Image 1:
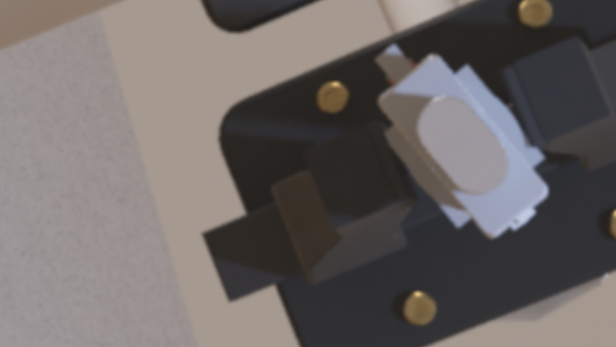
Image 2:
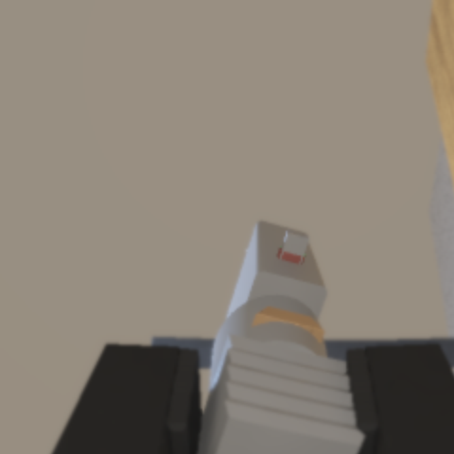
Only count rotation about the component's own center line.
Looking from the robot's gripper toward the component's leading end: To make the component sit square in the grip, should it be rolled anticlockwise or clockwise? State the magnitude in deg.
Anticlockwise, 17°

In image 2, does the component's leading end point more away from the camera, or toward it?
Away
